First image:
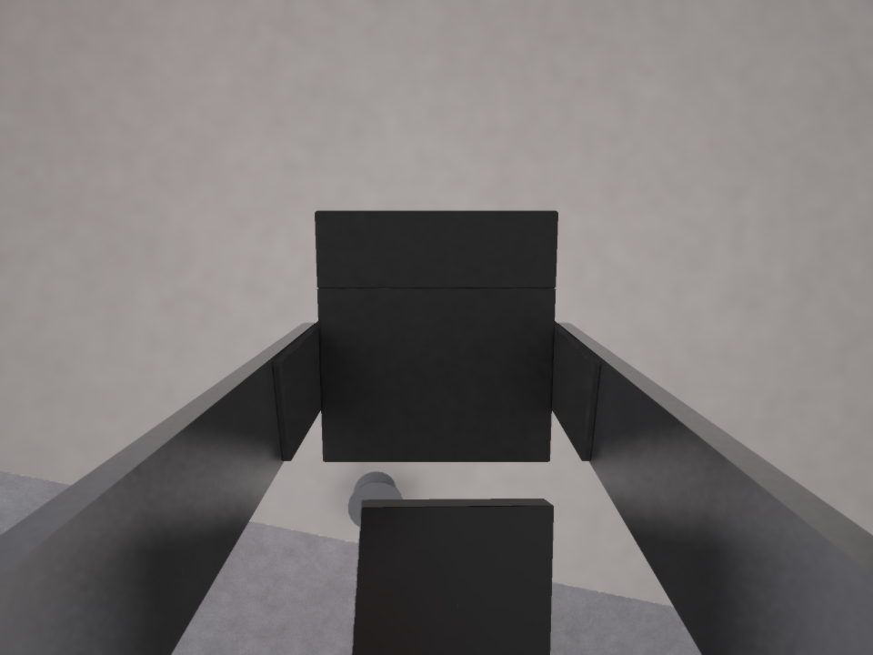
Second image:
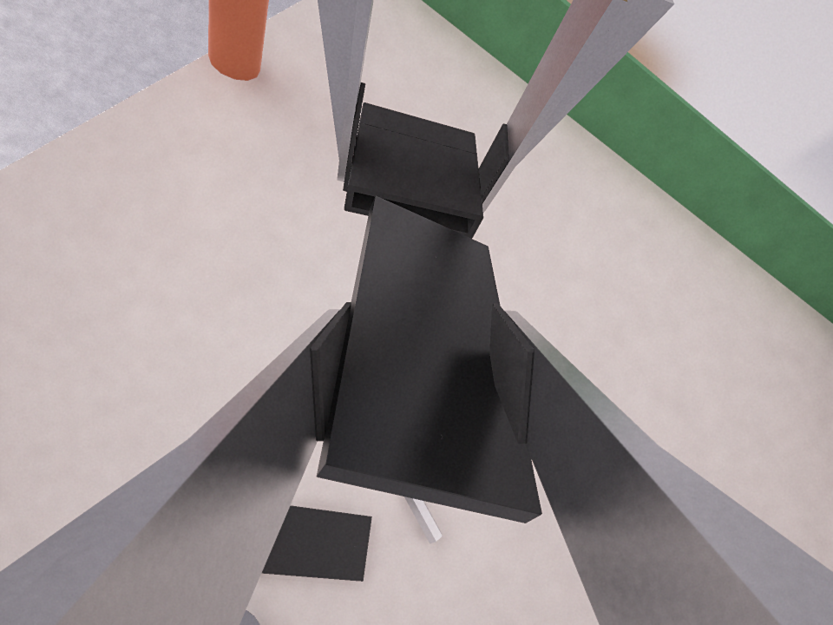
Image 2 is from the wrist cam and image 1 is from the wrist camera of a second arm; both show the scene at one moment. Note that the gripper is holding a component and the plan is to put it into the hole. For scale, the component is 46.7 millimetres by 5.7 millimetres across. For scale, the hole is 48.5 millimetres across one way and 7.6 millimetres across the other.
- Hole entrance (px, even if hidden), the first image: [436, 450]
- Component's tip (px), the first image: [459, 502]
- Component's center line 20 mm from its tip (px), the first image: [455, 588]
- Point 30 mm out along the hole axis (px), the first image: [436, 561]
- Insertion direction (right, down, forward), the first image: [0.00, -0.99, -0.12]
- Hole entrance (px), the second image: [414, 213]
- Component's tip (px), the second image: [430, 227]
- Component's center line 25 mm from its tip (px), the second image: [431, 268]
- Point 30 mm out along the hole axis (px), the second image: [411, 271]
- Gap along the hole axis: 11.1 mm
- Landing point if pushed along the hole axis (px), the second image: [431, 207]
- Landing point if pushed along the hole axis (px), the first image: [459, 458]
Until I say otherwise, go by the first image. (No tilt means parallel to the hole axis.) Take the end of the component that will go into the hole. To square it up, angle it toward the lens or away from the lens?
Toward the lens
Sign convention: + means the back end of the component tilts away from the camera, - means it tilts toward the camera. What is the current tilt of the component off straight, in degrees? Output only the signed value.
-12
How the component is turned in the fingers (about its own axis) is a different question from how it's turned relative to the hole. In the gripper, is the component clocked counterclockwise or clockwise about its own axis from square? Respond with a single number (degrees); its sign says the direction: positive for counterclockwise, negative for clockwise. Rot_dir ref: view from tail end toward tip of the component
-26
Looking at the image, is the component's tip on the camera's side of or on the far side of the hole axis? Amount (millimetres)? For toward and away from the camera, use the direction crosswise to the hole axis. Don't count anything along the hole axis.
4.6 mm to the camera's side
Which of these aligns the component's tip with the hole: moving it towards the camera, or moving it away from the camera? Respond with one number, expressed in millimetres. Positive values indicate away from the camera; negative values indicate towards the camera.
+4.6
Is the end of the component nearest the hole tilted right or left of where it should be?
right
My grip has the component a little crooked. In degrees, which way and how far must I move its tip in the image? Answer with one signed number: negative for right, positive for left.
3°
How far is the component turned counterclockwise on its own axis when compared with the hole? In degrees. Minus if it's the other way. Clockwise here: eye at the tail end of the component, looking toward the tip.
-10
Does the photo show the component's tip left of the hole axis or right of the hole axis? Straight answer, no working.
Right
